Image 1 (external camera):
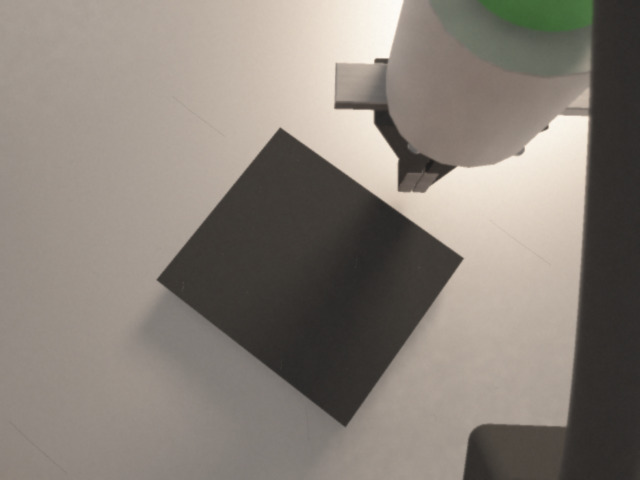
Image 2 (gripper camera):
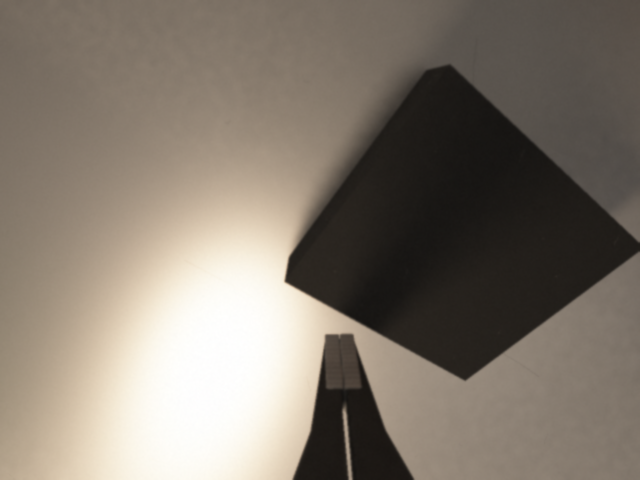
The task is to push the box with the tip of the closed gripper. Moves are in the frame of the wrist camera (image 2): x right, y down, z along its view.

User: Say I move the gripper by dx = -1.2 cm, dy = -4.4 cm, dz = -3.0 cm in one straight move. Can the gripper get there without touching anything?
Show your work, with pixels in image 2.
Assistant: Path of the gripper's tip: (338, 344) to (315, 268)
Height above the table: 1.9 cm to 2.6 cm
After 1.5 cm, a finger hits the box at (366, 369).
Answer: No

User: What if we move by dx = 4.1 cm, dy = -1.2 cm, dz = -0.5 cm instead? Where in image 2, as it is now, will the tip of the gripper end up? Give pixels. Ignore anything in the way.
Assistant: (419, 325)

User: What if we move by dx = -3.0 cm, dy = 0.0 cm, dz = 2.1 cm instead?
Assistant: (287, 332)

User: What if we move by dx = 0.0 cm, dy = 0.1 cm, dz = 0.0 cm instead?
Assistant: (338, 345)

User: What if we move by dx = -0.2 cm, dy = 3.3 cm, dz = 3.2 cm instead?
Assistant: (333, 377)
